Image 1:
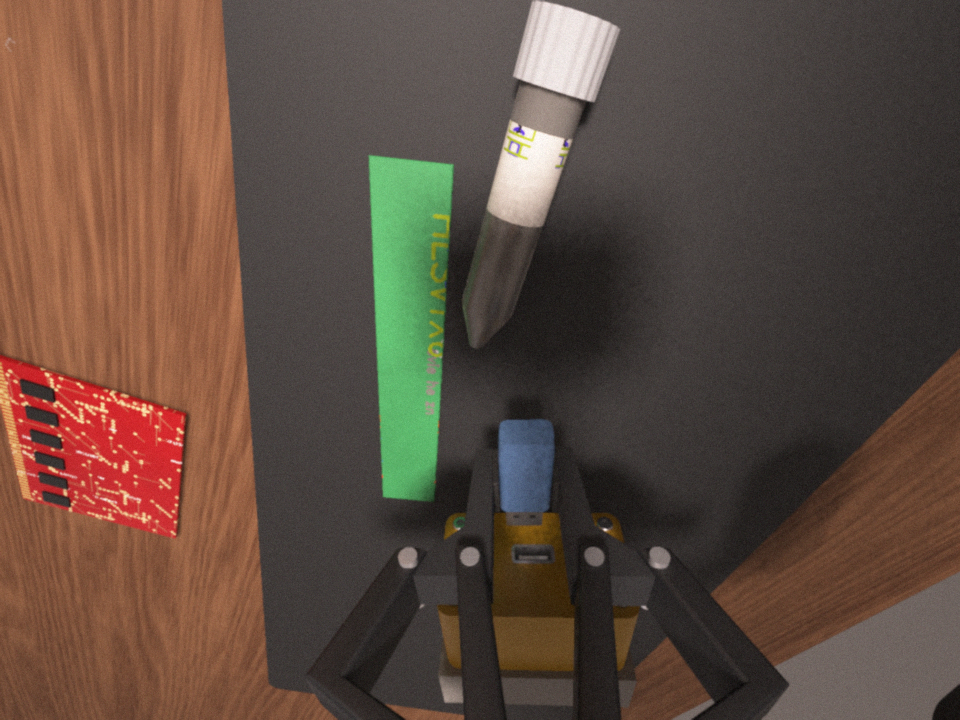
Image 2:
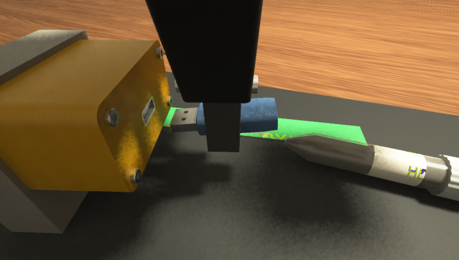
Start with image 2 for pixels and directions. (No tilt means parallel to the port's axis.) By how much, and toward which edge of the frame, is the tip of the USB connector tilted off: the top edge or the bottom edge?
4.8° toward the bottom edge
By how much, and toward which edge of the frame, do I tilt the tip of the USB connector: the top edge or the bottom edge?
4.8° toward the top edge
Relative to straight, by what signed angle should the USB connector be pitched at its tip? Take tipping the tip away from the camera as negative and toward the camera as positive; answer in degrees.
+4.2°
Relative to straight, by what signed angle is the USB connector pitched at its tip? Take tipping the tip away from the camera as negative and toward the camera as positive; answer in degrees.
-4.2°
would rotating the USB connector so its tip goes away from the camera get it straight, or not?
no
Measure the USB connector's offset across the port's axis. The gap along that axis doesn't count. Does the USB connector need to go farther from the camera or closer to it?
Closer to the camera, by 6.3 mm.
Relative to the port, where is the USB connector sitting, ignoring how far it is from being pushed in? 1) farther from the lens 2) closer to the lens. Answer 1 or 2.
1
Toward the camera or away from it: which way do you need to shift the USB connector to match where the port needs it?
Toward
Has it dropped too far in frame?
Yes
